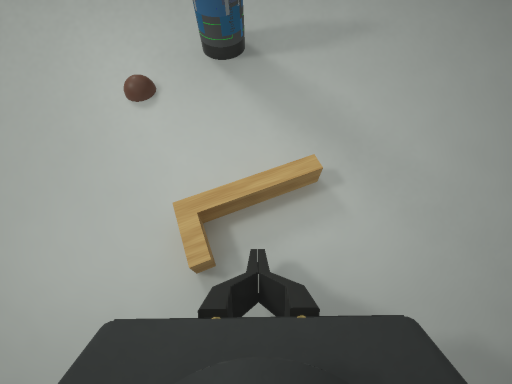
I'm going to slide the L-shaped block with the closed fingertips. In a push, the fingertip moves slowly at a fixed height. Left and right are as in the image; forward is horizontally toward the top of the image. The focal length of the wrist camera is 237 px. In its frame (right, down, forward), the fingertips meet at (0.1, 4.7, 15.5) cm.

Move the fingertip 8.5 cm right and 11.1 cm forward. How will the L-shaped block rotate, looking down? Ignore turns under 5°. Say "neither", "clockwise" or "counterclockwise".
neither

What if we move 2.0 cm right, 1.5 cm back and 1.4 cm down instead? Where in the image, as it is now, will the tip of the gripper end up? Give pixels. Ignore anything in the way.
(287, 290)

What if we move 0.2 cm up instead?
(257, 262)

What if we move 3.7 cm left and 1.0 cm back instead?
(200, 278)

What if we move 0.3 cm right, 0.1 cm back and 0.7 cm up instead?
(263, 262)
